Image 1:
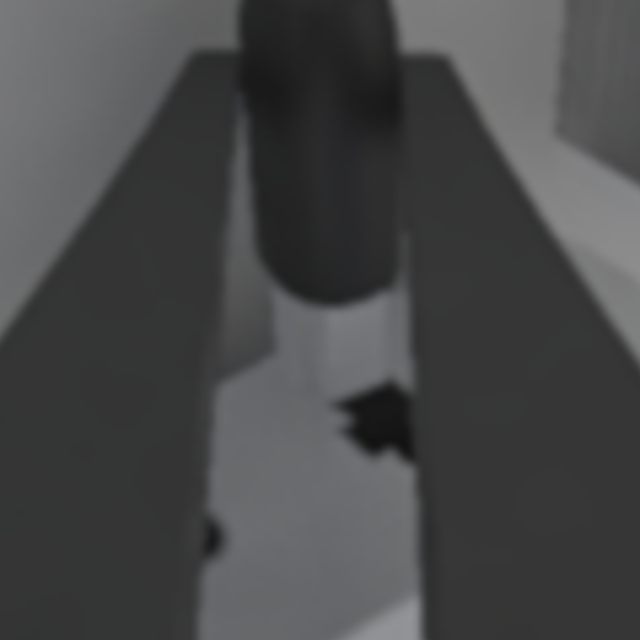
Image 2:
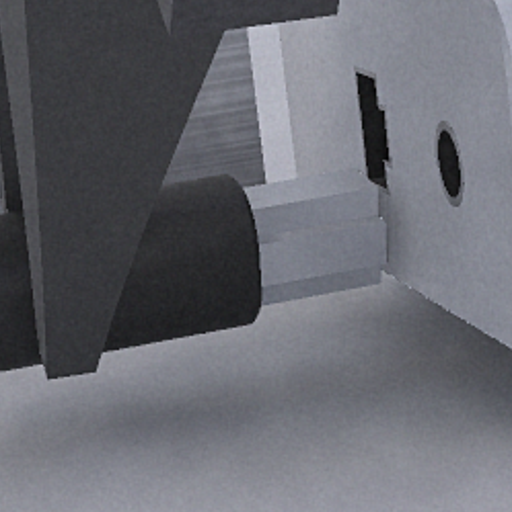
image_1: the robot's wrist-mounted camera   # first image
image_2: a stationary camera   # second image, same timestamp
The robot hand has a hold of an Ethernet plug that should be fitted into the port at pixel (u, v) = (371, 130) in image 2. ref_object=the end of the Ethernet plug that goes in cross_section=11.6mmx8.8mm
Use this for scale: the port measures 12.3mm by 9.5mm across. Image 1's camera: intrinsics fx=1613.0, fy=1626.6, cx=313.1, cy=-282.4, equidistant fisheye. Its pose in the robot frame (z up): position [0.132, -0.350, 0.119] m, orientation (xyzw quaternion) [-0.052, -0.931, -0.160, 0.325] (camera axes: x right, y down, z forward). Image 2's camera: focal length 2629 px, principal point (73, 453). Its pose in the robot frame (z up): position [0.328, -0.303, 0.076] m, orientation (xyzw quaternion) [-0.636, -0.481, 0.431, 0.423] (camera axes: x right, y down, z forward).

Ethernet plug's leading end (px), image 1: (333, 360)
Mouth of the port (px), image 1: (398, 420)
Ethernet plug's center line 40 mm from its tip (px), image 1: (318, 58)
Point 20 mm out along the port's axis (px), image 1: (403, 277)
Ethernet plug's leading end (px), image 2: (370, 225)
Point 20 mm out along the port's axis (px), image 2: (197, 160)
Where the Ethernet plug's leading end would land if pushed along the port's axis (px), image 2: (382, 223)
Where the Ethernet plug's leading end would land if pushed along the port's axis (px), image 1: (333, 370)
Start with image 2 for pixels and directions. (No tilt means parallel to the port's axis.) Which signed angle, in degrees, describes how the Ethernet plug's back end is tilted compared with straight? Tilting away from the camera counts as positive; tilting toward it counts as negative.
-3°
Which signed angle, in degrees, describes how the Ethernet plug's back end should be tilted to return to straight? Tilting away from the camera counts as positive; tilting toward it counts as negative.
+3°
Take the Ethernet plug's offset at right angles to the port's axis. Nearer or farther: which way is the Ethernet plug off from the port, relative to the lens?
Farther
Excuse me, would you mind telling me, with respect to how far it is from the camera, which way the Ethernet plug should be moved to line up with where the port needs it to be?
Nearer the camera
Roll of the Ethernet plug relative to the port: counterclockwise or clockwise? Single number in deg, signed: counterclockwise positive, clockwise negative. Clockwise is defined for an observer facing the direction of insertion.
-11
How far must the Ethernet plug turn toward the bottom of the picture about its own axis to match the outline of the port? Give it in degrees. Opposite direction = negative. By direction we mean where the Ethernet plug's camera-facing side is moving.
-11
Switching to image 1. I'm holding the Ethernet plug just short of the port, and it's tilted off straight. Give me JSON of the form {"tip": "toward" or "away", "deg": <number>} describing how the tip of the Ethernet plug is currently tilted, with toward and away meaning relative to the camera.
{"tip": "away", "deg": 2}
